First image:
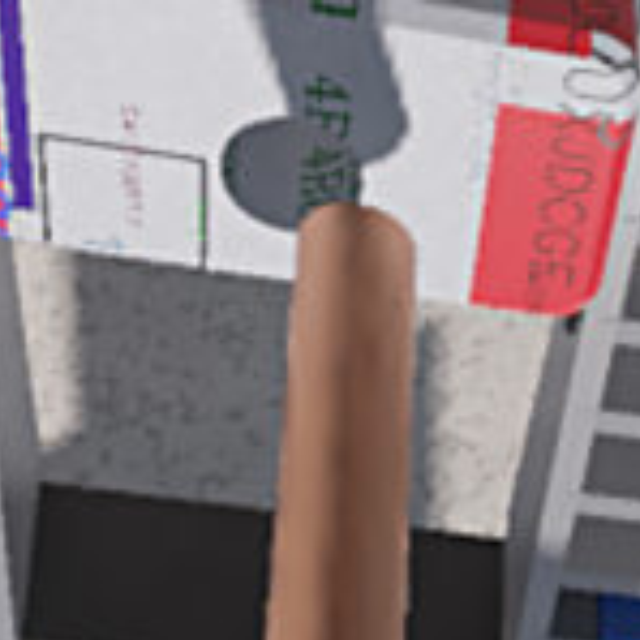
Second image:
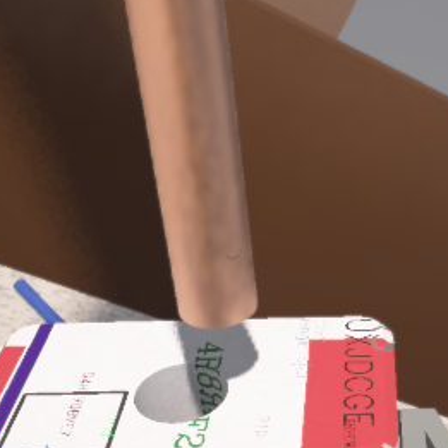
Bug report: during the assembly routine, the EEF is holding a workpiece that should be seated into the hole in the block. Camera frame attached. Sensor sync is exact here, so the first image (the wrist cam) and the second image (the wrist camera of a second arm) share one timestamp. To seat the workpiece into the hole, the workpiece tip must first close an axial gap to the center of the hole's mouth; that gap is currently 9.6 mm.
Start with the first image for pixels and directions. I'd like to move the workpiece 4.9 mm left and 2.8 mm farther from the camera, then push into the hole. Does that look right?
Yes. It's already straight, so go ahead.
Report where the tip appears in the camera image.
(357, 250)
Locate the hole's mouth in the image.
(291, 176)
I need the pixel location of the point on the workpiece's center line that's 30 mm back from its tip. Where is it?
(338, 587)
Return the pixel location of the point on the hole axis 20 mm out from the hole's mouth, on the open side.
(276, 381)
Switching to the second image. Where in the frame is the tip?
(218, 306)
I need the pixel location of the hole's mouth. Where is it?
(181, 392)
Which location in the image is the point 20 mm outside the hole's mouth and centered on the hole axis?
(152, 236)
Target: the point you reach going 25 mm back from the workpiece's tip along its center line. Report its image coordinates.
(186, 81)
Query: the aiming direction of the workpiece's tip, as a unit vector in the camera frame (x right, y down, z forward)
[0.01, 0.83, 0.56]
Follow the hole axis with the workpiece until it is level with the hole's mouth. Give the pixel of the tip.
(228, 375)
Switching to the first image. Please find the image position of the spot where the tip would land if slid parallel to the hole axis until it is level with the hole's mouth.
(362, 155)
